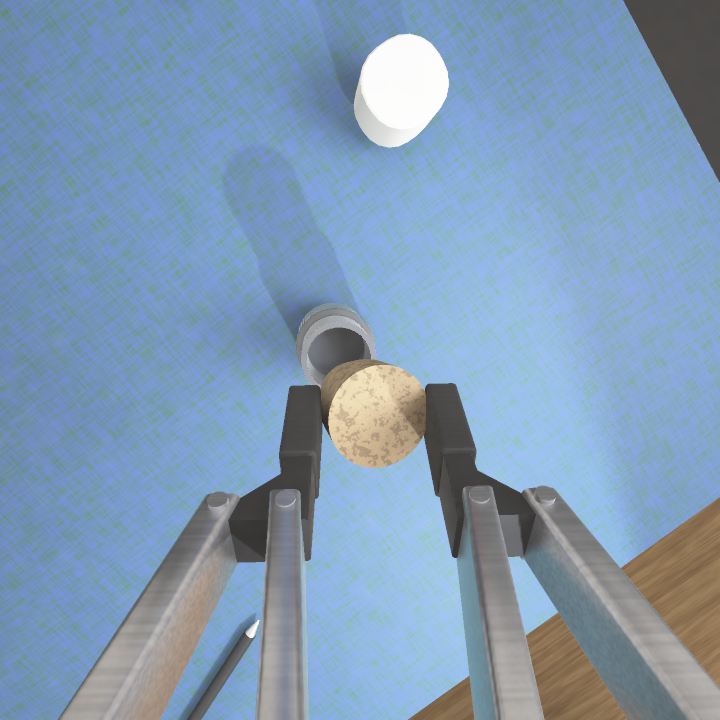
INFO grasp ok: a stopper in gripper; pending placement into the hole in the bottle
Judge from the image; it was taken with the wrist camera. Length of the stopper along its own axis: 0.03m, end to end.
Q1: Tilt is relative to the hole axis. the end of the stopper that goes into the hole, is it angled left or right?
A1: left

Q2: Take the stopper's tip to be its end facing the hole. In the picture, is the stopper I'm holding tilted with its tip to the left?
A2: Yes

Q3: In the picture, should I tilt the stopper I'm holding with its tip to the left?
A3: No

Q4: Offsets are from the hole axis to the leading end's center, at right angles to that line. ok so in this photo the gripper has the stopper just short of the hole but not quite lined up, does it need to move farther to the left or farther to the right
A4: farther to the left
